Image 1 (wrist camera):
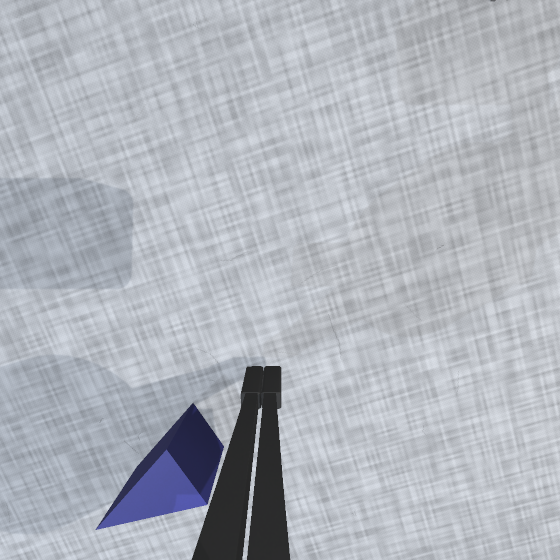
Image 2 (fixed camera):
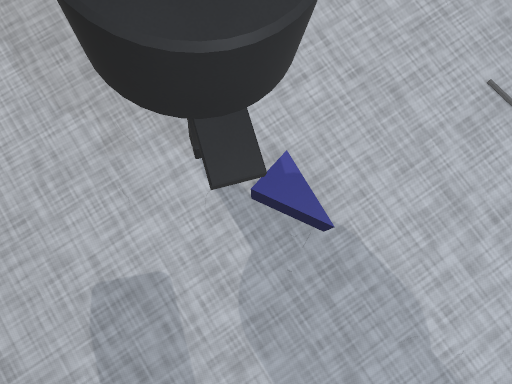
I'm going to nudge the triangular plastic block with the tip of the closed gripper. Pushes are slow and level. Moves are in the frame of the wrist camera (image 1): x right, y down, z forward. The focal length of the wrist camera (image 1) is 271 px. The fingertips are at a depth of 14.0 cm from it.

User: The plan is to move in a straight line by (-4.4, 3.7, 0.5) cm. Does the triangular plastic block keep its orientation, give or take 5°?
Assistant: No

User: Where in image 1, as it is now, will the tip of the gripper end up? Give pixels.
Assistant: (183, 439)

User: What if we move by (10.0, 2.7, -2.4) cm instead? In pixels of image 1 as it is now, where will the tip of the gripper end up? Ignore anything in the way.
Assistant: (493, 456)
